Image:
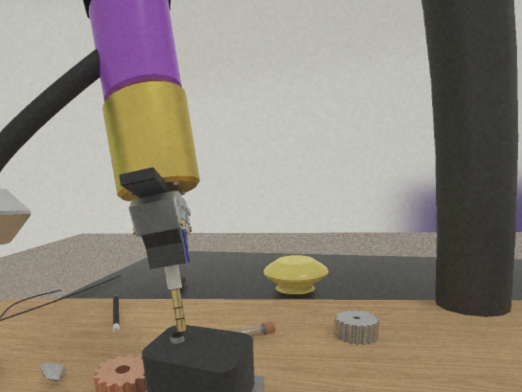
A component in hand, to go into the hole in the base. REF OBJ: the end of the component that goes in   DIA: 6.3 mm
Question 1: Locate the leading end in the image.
(182, 331)
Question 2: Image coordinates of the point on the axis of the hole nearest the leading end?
(176, 331)
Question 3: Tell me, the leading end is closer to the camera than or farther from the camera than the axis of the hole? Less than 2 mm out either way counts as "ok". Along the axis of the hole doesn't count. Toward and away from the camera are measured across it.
ok
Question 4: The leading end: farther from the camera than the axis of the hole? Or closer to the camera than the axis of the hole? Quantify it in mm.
closer, 1 mm
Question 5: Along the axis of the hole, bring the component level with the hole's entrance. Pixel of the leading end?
(182, 334)
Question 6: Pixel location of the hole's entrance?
(176, 335)
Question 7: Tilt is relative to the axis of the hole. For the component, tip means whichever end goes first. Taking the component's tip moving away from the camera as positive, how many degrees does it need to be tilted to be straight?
15°
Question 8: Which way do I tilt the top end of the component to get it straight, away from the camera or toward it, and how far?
Toward the camera, 15 degrees
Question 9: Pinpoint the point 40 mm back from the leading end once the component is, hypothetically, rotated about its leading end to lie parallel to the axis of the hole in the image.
(176, 275)
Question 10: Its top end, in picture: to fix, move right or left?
right
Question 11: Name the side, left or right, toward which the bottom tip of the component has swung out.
right
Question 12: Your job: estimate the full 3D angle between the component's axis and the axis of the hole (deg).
16°
